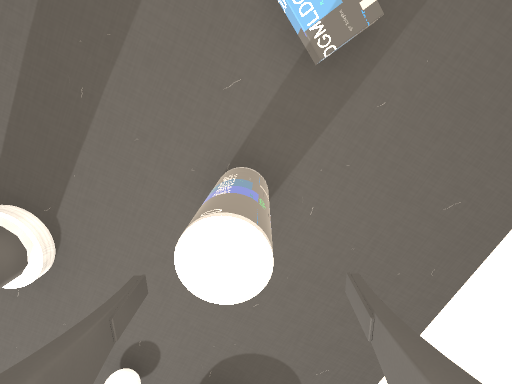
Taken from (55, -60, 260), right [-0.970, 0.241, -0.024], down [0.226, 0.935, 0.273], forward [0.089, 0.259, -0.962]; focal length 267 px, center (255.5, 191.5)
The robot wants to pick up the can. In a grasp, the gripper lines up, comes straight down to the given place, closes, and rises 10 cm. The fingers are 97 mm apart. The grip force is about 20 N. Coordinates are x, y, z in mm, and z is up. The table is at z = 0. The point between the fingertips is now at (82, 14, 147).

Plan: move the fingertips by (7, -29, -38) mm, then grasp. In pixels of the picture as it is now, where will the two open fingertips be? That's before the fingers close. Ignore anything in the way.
(145, 206) and (307, 204)

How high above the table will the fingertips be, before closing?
109 mm

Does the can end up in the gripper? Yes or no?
No

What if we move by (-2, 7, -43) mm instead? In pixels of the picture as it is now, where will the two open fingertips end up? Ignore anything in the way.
(181, 252) and (330, 251)

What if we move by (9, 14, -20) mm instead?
(155, 286) and (323, 285)

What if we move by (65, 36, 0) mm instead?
(58, 362) and (234, 362)

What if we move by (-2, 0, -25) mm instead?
(168, 257) and (335, 255)

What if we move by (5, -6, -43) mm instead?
(164, 236) and (316, 234)

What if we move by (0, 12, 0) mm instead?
(155, 303) and (349, 302)

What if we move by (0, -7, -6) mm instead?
(146, 264) and (339, 262)

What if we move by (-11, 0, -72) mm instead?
(200, 223) and (331, 221)
